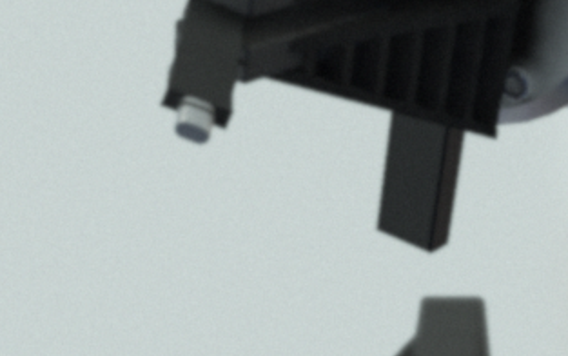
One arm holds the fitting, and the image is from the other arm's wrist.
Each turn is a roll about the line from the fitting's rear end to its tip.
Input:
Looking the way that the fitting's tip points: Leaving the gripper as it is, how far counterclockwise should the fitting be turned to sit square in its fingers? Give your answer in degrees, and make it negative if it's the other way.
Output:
-16.9
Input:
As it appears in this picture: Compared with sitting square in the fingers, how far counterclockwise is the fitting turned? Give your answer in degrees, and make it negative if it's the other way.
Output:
-16.9
